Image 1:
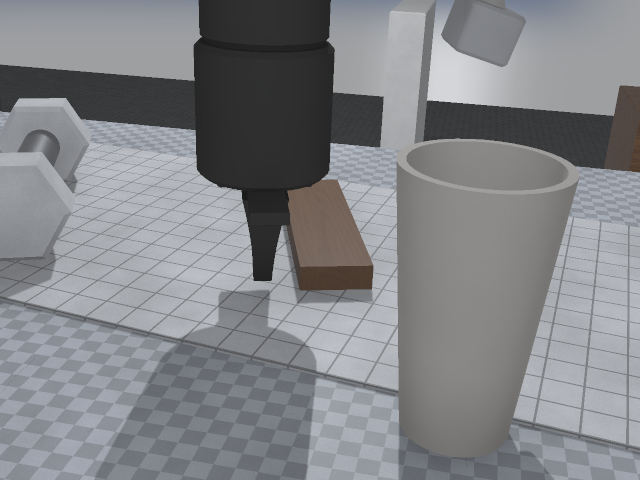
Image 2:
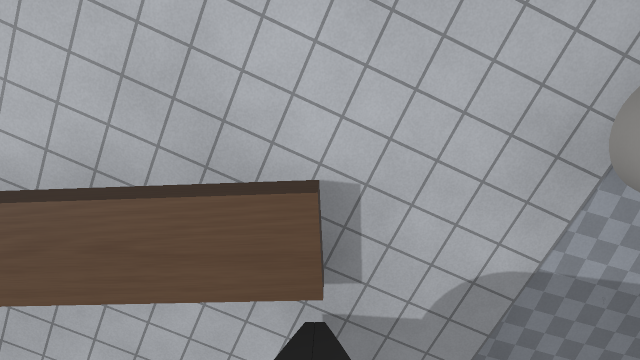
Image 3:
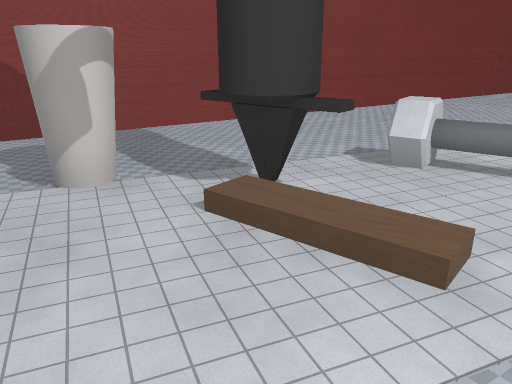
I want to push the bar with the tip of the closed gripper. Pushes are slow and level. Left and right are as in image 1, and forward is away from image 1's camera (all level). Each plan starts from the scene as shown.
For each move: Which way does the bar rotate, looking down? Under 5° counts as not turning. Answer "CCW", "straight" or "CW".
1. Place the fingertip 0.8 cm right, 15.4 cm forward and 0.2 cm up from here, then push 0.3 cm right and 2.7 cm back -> straight
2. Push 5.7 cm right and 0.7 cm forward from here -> CCW
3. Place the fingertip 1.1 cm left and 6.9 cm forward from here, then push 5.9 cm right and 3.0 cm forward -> CW
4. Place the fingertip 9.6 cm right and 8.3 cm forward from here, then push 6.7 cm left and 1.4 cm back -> straight
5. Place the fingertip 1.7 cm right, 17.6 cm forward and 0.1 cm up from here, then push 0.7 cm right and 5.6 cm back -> straight
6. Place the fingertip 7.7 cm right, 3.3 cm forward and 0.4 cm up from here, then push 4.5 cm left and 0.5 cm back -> CW
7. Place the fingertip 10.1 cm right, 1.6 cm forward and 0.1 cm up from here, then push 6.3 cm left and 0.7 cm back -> CW
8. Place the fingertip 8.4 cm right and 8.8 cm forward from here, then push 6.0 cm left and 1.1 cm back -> CCW
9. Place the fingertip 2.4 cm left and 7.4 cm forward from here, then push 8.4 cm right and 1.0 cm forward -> CW
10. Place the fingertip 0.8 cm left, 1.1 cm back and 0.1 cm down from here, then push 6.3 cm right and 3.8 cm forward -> CCW
